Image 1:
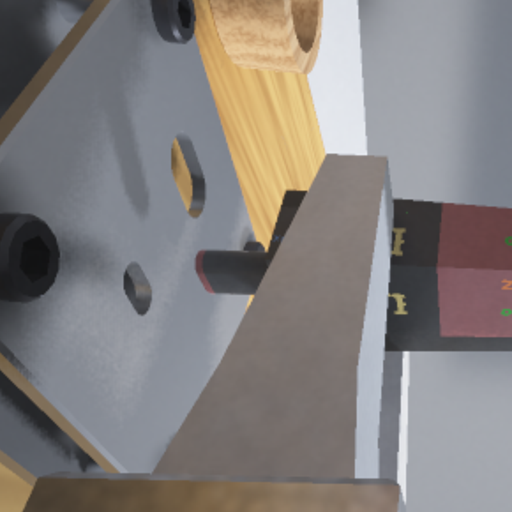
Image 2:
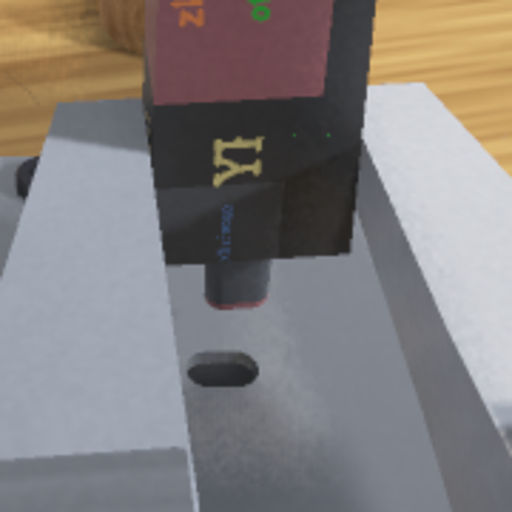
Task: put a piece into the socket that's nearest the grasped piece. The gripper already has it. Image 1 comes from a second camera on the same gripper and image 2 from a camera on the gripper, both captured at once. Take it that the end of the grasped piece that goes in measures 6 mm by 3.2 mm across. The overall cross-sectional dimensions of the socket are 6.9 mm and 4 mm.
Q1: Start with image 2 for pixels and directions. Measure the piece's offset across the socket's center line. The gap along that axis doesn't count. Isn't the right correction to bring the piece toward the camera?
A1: Yes

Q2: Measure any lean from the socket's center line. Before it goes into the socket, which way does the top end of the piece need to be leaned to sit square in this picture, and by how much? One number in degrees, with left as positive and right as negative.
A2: -3°

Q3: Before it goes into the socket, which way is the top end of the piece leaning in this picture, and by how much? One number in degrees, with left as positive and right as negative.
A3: 3°

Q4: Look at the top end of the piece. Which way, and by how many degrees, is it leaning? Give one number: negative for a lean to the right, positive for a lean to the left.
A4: +3°
